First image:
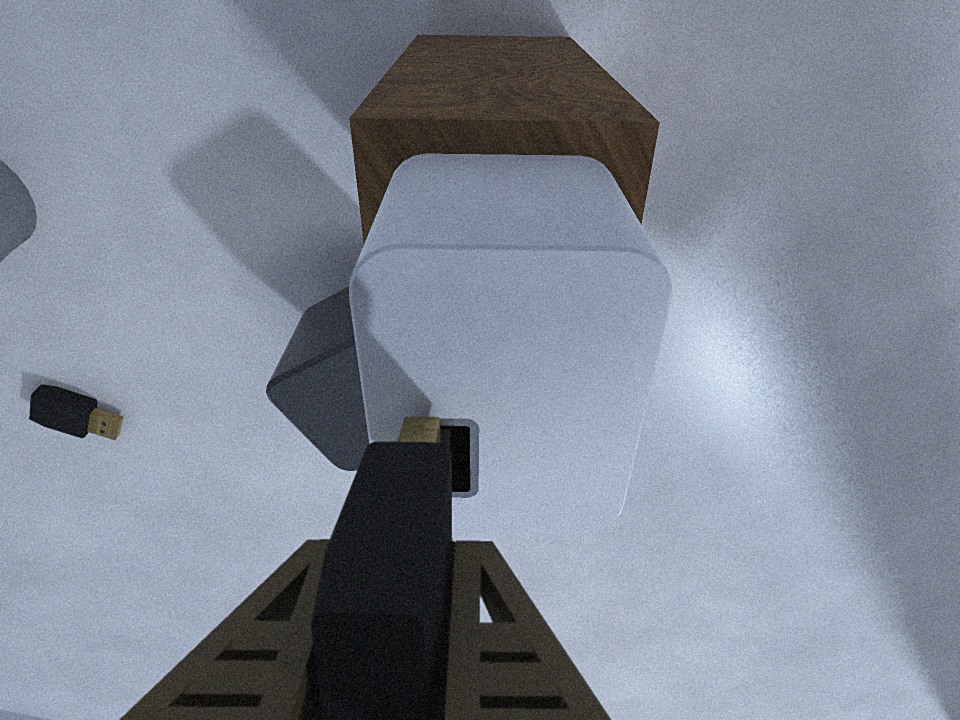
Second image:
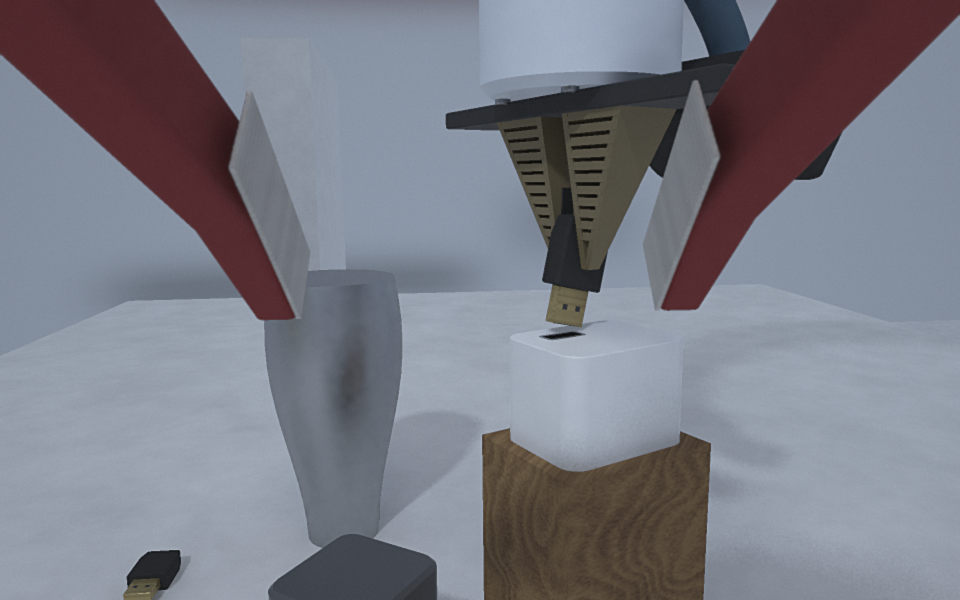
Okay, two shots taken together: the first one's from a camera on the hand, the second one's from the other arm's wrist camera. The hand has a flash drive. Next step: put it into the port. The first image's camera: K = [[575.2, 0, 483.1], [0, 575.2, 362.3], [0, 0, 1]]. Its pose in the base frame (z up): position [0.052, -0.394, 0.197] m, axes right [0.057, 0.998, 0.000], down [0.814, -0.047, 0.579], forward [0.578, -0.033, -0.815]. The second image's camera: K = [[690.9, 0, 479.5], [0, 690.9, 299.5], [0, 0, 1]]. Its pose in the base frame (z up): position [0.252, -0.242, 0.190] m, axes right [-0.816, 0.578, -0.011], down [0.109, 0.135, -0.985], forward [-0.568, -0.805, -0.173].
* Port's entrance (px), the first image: (451, 460)
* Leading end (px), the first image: (423, 457)
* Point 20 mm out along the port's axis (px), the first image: (443, 593)
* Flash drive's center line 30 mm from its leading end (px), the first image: (382, 651)
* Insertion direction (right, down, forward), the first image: [0.00, -0.58, 0.82]
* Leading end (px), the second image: (563, 324)
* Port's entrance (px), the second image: (562, 335)
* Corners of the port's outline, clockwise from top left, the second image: (541, 336), (573, 331), (583, 334), (551, 339)
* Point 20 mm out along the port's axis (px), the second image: (563, 272)
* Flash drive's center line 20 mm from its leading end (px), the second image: (575, 263)
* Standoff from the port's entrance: 2.6 mm
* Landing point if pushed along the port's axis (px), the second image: (563, 332)
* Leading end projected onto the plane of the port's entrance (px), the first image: (425, 443)
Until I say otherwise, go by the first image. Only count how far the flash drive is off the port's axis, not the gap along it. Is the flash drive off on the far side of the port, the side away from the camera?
No
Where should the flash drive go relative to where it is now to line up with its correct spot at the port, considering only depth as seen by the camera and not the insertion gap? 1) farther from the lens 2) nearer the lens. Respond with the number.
1
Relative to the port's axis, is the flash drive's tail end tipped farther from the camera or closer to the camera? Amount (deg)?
Closer, 14°
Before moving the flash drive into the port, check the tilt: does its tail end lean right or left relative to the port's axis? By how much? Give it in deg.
Left, 2°
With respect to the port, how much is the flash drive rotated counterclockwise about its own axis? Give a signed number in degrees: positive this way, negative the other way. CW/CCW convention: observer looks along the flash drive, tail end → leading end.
0
